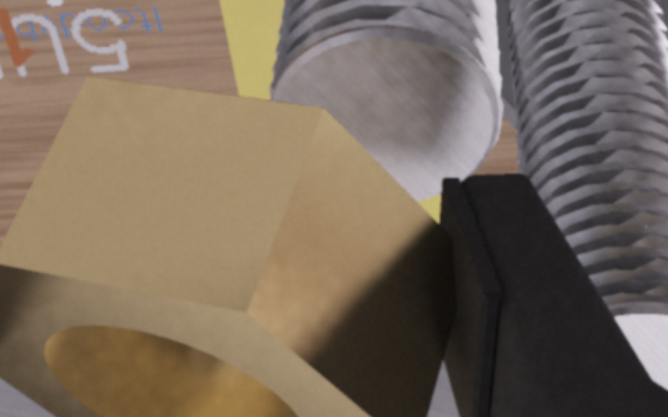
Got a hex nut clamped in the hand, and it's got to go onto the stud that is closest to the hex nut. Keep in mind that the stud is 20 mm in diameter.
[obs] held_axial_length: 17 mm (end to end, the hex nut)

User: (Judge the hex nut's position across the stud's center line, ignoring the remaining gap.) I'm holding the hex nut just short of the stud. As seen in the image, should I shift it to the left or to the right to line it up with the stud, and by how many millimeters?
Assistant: To the right, 10 mm

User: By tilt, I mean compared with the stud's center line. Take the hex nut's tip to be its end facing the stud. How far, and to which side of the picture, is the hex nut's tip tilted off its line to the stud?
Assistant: 12° to the right

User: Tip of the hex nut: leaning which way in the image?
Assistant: Right

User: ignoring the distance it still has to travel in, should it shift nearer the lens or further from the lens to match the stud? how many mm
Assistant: nearer the lens, 3 mm

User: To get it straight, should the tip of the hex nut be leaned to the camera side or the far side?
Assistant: Lean it 15° to the far side.

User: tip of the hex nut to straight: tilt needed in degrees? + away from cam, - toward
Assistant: +15°
